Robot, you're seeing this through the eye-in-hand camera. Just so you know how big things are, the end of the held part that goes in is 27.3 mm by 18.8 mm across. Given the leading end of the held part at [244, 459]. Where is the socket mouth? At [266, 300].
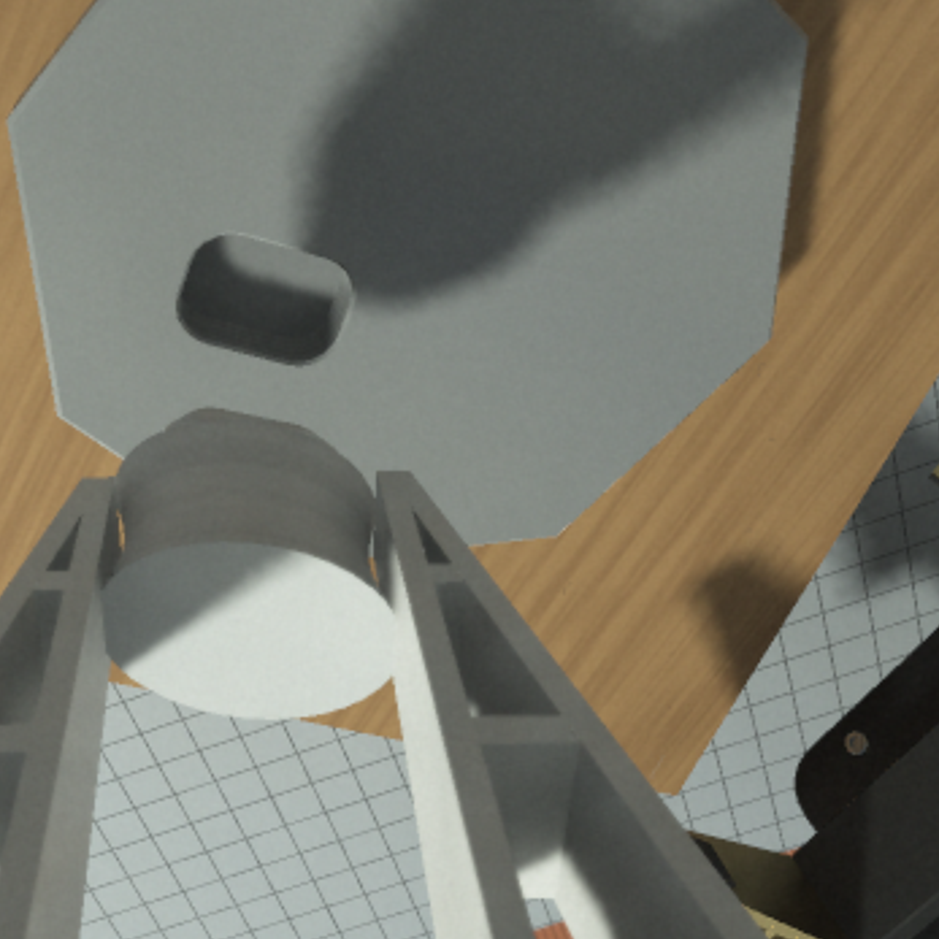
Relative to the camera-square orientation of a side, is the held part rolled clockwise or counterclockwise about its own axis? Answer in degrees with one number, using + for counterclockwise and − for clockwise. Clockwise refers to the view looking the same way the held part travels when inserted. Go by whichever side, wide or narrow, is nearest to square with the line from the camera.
-15.2
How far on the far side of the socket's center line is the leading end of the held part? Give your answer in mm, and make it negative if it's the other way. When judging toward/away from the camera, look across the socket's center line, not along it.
13
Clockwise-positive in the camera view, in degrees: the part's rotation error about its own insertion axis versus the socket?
-4.0°
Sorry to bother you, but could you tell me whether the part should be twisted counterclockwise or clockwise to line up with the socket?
Clockwise
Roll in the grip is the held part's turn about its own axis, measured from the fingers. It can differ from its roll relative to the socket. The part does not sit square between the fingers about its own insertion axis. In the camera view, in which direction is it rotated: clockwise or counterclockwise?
Clockwise
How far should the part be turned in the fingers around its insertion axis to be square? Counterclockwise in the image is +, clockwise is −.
15.2°
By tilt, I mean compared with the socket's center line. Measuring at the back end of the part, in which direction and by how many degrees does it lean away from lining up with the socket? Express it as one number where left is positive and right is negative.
+4.3°
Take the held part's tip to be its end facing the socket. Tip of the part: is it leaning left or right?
Right.
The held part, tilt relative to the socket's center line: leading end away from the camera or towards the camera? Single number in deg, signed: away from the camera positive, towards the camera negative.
-2.6
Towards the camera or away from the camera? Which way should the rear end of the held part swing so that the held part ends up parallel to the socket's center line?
towards
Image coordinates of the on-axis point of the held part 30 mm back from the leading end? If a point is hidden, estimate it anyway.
[248, 597]
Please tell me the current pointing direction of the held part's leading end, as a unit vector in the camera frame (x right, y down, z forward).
[0.01, -0.45, 0.89]
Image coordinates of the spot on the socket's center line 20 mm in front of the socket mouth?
[279, 352]
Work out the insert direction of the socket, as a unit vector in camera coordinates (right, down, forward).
[-0.06, -0.40, 0.92]
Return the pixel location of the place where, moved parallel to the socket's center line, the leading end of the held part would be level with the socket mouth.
[232, 377]
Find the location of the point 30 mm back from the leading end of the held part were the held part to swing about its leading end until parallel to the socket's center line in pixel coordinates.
[264, 586]
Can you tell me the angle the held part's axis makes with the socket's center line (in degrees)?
5.0°
